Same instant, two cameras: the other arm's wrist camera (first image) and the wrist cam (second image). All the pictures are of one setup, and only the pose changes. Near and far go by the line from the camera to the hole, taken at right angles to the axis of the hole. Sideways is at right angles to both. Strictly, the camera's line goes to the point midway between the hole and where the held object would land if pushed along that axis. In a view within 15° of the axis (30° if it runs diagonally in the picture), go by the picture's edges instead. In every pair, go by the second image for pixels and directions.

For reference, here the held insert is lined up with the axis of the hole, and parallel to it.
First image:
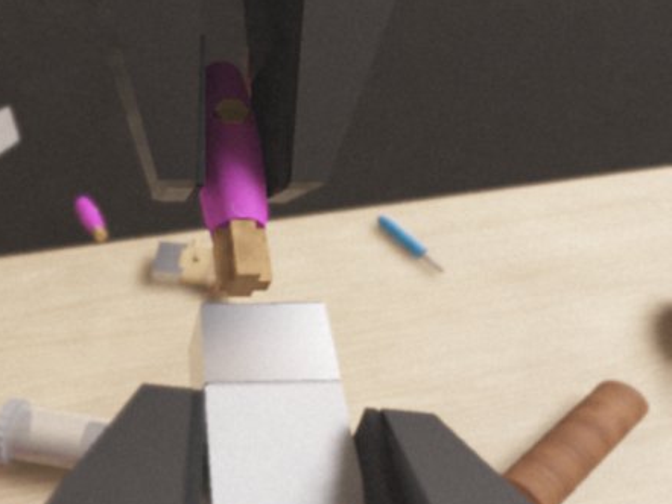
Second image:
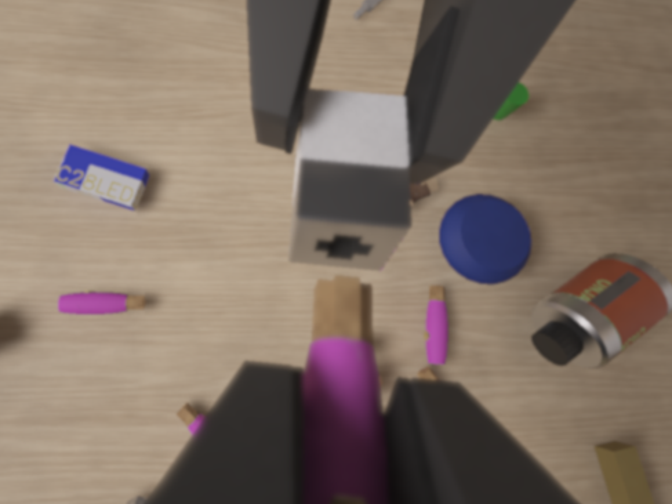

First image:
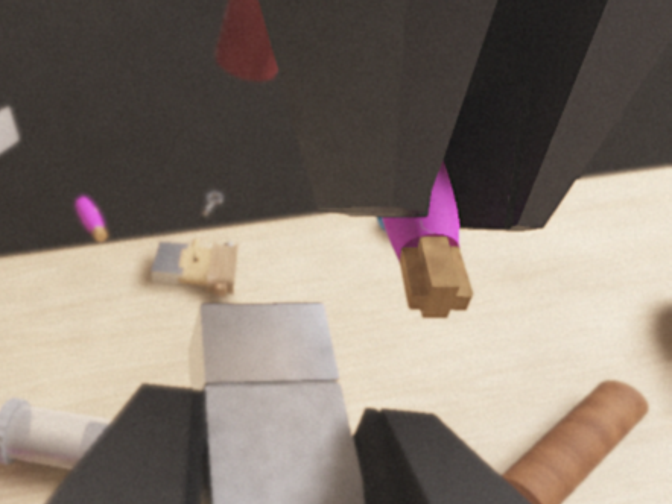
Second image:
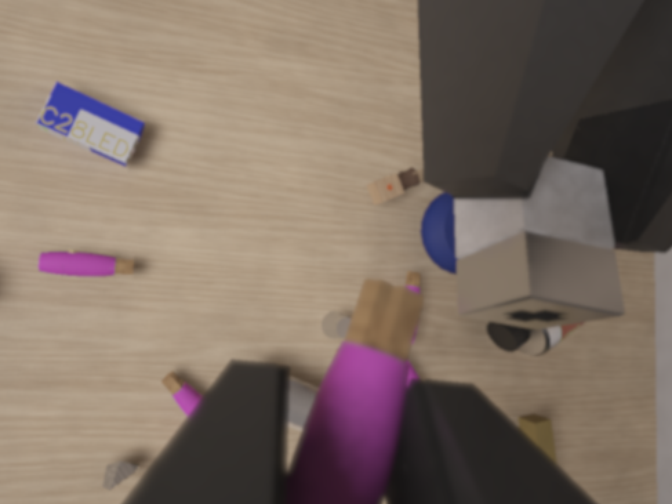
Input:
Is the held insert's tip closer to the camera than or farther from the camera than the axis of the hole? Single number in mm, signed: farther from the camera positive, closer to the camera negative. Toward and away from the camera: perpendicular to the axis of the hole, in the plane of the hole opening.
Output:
-18.7
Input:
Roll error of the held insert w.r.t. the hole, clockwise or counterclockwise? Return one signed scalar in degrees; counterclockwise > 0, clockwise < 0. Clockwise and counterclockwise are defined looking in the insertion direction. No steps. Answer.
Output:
-15
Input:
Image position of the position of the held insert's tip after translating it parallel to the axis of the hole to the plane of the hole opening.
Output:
(394, 281)
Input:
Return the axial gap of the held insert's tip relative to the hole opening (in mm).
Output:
1.2 mm

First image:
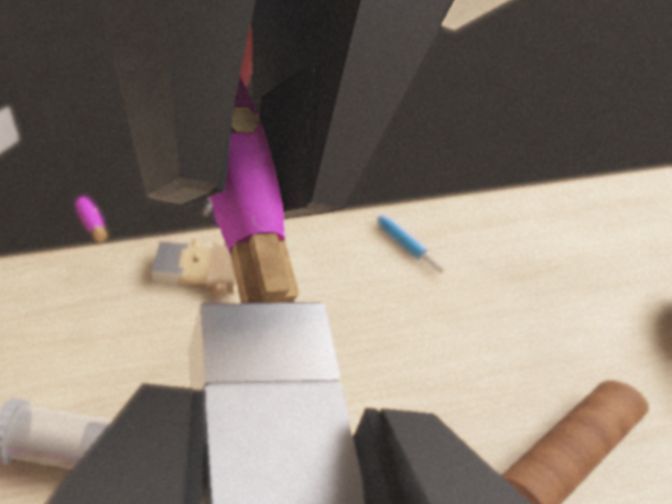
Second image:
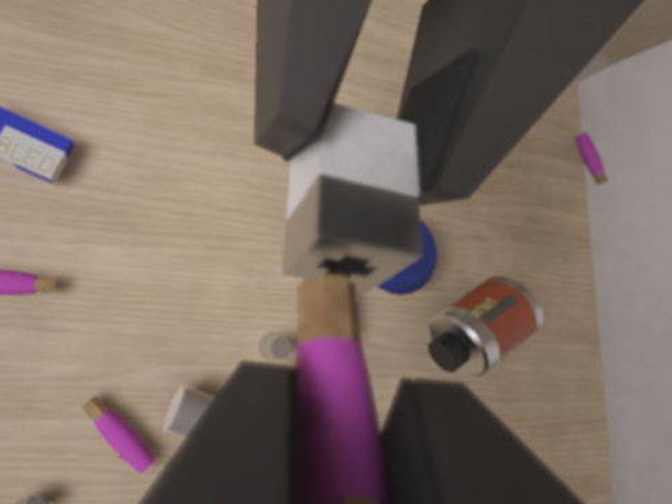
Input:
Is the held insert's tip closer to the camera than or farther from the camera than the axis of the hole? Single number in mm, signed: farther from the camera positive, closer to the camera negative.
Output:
-1.5
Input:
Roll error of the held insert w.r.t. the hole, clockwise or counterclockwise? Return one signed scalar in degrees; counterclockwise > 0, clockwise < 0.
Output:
3
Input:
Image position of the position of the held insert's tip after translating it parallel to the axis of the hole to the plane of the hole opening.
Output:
(326, 262)
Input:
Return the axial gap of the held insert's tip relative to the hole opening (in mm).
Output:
3.4 mm

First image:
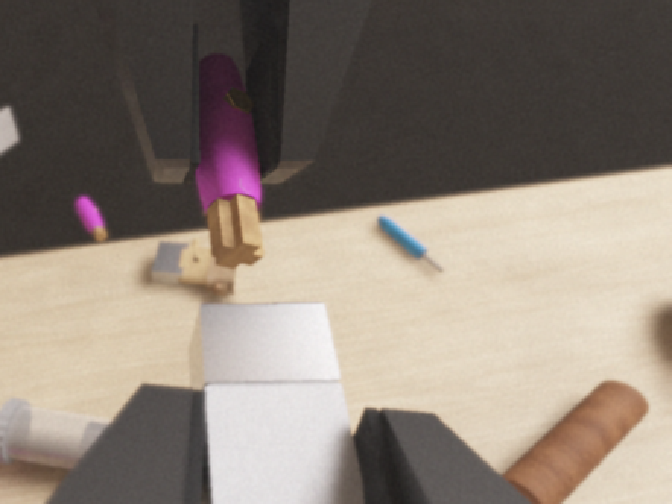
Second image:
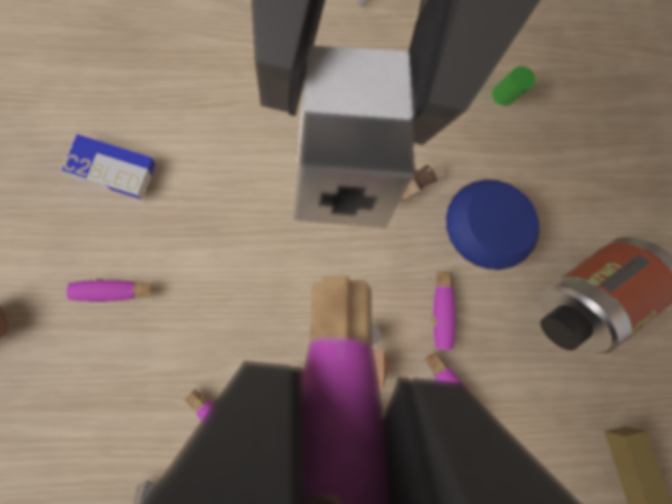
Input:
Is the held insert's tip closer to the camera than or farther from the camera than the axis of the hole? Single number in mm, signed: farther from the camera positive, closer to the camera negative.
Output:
2.4
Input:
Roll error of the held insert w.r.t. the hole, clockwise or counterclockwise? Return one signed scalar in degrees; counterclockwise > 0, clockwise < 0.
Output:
24
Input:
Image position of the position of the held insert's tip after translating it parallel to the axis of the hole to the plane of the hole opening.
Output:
(343, 209)
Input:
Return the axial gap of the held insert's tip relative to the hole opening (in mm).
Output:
12.5 mm

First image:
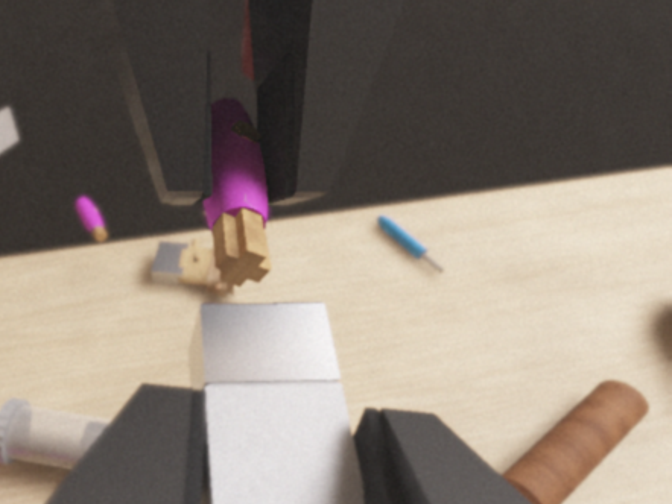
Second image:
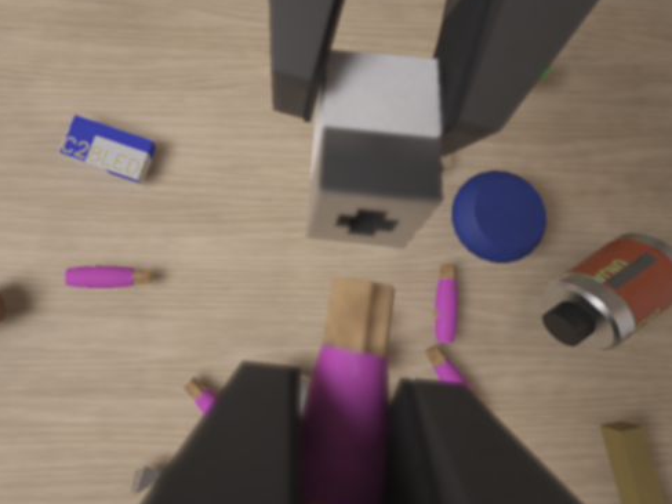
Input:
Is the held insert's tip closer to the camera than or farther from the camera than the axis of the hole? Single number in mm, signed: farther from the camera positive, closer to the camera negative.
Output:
-0.1
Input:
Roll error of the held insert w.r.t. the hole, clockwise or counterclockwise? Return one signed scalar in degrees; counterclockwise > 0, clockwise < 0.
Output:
22
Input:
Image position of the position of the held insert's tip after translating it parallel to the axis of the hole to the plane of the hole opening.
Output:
(365, 222)
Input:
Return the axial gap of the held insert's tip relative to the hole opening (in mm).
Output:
8.8 mm

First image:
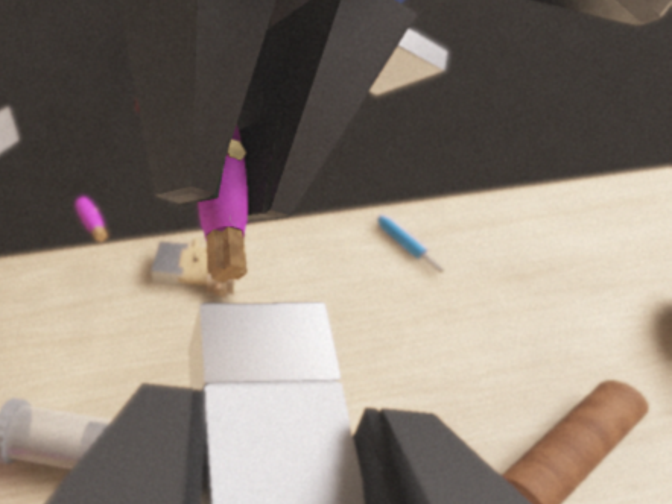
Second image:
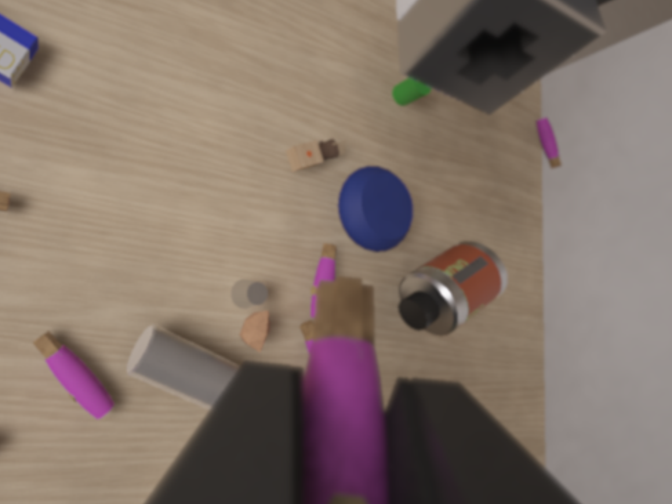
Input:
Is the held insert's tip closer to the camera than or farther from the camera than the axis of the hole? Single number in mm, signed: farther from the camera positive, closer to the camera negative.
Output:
17.1
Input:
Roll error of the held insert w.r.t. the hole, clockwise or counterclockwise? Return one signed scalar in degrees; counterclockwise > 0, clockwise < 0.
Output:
23
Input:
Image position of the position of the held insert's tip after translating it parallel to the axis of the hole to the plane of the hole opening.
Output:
(347, 160)
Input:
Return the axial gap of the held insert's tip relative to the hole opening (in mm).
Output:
22.4 mm
